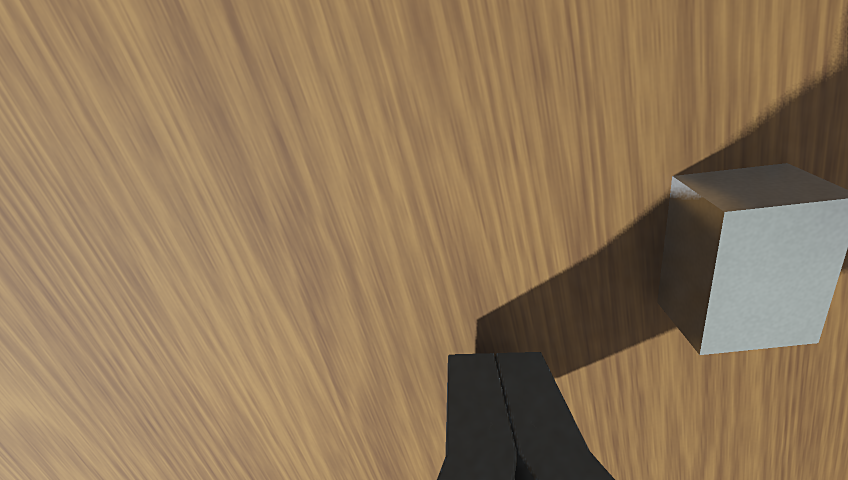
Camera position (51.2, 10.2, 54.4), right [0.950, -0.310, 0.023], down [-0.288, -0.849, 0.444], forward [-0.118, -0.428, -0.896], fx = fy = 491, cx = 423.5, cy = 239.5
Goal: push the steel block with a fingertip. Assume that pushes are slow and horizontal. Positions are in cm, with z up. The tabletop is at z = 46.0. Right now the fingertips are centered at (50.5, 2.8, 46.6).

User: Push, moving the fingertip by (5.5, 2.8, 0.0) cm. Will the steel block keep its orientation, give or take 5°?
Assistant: No

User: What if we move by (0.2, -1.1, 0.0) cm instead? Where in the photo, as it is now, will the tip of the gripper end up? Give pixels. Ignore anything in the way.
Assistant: (513, 420)
